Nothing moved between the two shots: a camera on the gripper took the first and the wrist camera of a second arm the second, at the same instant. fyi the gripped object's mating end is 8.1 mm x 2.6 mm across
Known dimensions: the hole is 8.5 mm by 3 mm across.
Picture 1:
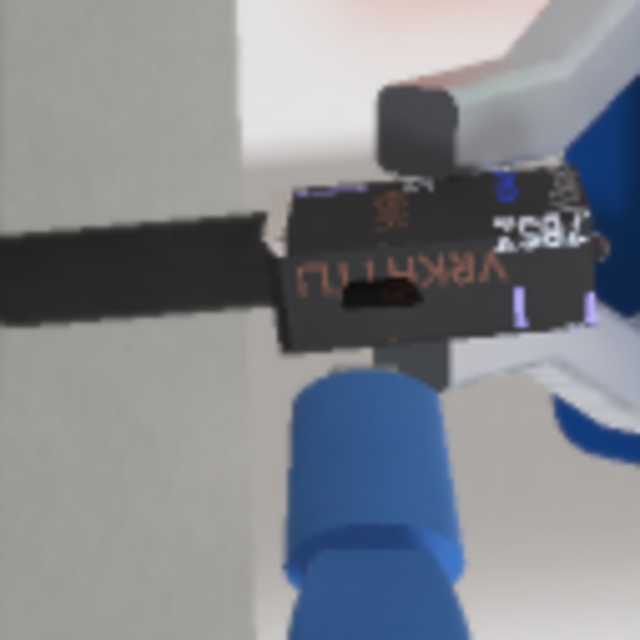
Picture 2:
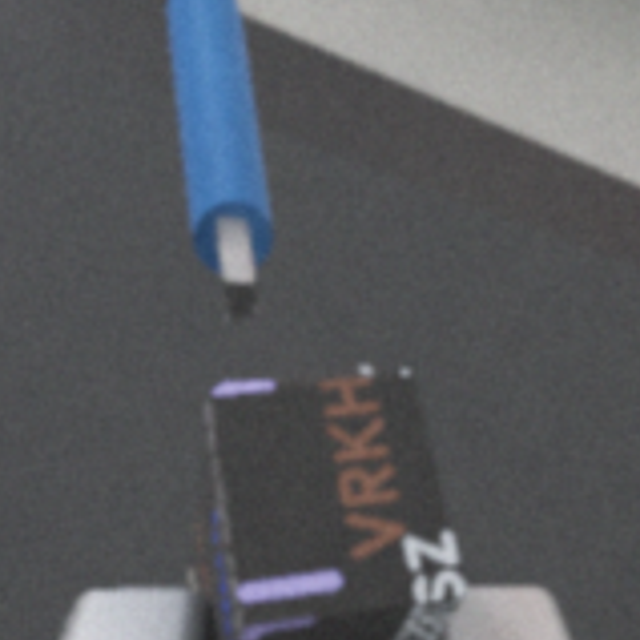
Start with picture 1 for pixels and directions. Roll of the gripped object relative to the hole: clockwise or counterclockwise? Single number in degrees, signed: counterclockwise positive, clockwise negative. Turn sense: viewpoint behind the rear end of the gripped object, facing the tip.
-6.8
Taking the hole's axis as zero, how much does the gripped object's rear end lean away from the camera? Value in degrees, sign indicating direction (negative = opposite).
-1.9
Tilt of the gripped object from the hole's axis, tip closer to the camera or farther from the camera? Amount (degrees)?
Farther, 1.9°
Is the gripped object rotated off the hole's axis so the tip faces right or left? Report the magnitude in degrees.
Left, 2.5°
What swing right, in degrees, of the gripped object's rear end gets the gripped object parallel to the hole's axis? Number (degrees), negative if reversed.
-2.5
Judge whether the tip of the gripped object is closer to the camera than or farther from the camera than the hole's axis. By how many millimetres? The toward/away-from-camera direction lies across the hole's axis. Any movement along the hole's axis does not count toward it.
Farther, 0.3 mm
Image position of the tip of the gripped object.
(365, 377)
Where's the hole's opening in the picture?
(378, 293)
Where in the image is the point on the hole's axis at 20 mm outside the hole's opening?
(375, 381)
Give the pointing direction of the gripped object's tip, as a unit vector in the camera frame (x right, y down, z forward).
[-0.12, -0.39, 0.91]
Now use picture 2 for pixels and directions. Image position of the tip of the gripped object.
(241, 300)
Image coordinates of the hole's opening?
(278, 497)
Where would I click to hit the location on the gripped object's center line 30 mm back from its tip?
(206, 31)
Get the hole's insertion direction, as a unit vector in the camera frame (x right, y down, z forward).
[0.20, 0.84, -0.51]
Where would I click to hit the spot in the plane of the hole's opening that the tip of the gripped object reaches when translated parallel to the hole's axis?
(275, 502)
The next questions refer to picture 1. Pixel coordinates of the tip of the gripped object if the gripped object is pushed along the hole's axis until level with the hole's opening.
(369, 296)
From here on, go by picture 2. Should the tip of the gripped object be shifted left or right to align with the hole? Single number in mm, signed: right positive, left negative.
0.3
